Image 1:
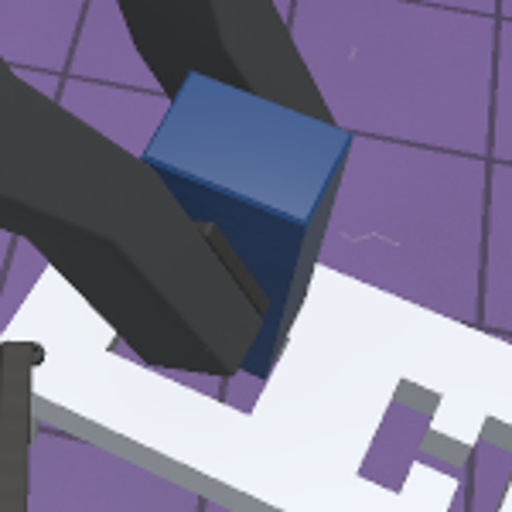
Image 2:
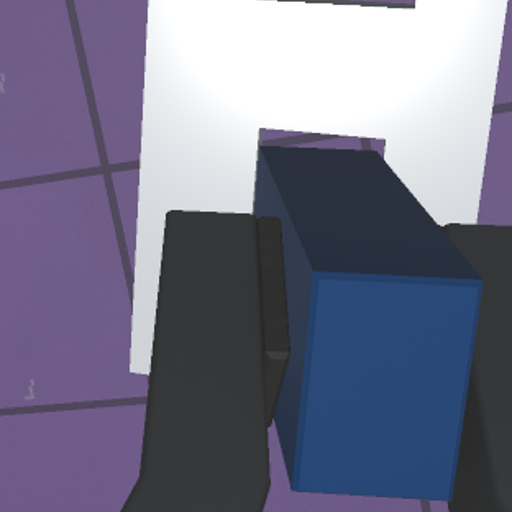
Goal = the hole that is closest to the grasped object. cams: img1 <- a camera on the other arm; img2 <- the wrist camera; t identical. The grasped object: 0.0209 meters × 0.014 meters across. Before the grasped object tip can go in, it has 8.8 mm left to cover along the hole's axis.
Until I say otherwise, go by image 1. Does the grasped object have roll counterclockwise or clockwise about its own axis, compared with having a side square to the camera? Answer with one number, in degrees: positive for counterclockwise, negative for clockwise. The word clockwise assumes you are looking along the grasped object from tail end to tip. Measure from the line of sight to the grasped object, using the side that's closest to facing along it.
-15
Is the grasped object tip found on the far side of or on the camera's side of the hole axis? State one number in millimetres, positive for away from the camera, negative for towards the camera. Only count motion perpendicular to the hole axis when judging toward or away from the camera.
-0.2
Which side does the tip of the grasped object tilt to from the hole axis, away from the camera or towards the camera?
Away
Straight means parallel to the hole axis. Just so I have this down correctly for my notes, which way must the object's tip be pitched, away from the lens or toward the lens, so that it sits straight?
Toward
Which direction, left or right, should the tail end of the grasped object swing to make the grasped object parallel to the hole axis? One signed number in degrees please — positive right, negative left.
2
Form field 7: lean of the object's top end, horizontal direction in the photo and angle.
Left, 2°
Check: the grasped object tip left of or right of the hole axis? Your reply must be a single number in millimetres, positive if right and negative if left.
1.2
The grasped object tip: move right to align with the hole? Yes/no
No
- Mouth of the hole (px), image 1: (198, 344)
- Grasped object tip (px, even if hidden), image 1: (216, 311)
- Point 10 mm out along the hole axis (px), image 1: (209, 303)
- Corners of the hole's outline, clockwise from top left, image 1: (150, 277), (291, 338), (249, 416), (105, 350)
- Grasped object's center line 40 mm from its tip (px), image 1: (243, 163)
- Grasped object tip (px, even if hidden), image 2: (309, 229)
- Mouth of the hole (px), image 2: (313, 218)
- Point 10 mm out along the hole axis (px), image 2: (307, 241)
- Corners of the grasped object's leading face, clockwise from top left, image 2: (262, 148), (371, 153), (354, 306), (250, 301)
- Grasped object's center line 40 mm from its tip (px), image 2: (375, 370)
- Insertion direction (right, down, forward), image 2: [0.28, -0.26, 0.92]
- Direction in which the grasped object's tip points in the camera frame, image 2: [0.07, -0.28, 0.96]
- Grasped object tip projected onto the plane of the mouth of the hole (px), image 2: (313, 209)
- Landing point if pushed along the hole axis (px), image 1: (206, 347)
